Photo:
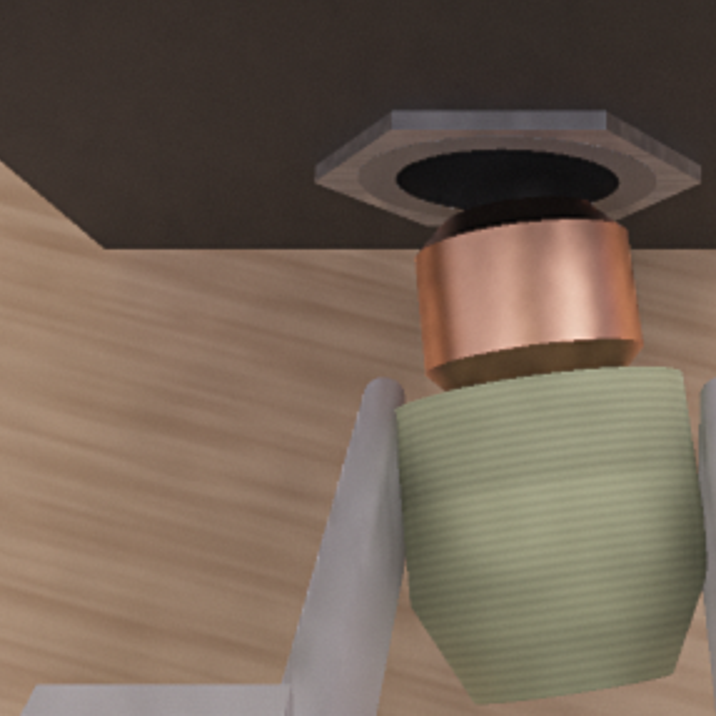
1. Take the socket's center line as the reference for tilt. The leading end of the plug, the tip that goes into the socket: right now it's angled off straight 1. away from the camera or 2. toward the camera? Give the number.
2
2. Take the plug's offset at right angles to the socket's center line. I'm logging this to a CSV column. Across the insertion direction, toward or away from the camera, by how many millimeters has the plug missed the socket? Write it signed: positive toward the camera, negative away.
-2.1
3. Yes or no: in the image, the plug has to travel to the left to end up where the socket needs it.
Yes
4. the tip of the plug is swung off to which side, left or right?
left
